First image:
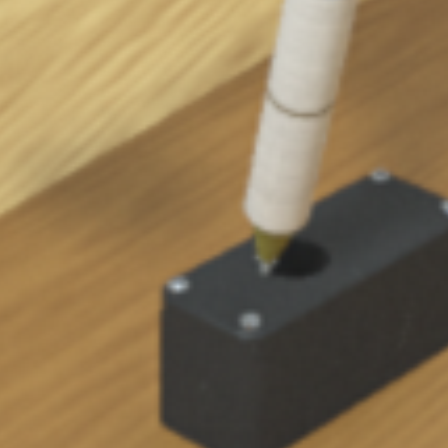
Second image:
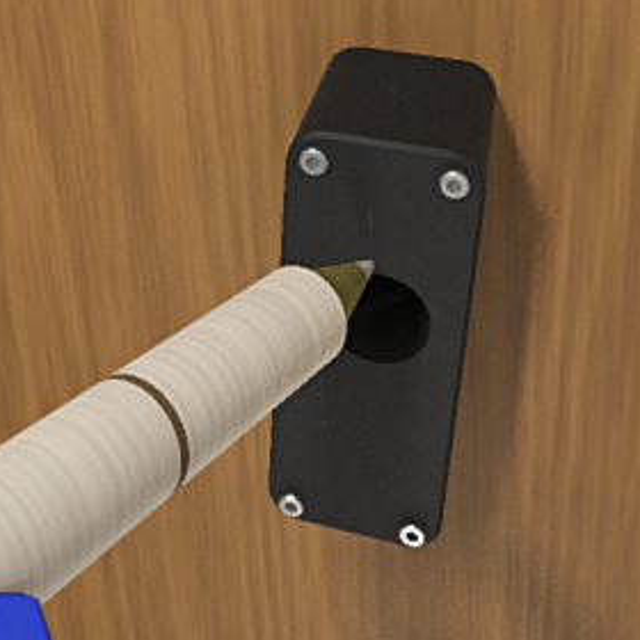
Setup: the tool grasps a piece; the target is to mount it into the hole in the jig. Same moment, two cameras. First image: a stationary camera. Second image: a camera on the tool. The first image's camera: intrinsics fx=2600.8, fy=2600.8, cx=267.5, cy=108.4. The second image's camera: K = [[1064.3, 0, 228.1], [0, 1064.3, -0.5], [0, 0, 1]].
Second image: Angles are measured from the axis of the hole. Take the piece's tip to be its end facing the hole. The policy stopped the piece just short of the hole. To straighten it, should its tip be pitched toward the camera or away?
Its tip should be pitched toward the camera.
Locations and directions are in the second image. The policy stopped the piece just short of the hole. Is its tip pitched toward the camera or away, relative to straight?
Its tip is pitched away from the camera.
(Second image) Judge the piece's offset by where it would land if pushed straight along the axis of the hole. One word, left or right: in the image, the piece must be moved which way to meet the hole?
right
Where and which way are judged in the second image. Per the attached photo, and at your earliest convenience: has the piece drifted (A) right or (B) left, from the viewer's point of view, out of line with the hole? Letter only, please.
B
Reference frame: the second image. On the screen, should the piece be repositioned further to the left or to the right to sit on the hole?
It should be repositioned further to the right.
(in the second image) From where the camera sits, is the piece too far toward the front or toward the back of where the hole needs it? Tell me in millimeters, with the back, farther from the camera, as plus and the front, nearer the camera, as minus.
-13.3 mm
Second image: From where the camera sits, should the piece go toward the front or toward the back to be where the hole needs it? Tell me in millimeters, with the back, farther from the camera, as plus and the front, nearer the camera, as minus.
+13.3 mm
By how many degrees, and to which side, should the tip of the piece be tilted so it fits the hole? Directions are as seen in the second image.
19° to the left
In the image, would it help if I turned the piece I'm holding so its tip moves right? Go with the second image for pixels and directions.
No
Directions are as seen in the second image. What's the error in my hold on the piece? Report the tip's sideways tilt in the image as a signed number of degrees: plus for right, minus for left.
19°
